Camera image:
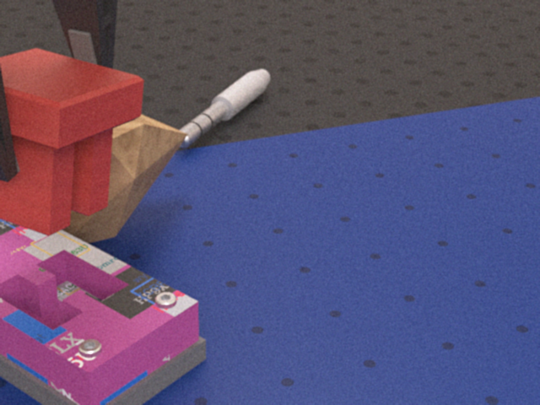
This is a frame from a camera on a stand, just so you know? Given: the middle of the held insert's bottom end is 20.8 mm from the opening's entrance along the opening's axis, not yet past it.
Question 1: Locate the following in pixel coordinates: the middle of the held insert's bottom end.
(40, 209)
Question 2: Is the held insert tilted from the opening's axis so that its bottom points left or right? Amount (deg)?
left, 7.8°
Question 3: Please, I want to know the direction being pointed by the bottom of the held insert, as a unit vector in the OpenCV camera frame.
[-0.12, 0.92, 0.37]
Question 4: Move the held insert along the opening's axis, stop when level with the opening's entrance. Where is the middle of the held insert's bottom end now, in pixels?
(48, 280)
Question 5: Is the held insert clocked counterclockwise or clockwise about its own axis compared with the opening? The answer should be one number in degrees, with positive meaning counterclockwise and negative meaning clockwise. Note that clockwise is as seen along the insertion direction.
12.1
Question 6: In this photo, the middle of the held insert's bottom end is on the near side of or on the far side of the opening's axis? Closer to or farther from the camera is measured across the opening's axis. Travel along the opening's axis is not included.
far side
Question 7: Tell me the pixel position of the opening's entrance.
(58, 287)
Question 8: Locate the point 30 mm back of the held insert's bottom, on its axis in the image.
(46, 89)
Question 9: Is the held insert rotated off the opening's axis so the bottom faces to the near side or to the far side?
near side
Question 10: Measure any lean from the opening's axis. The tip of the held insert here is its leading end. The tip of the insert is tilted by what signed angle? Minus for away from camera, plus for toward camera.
+6.3°
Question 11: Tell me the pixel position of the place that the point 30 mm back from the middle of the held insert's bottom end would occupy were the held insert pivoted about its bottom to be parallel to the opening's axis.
(28, 95)
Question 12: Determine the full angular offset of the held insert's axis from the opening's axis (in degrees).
10.1°
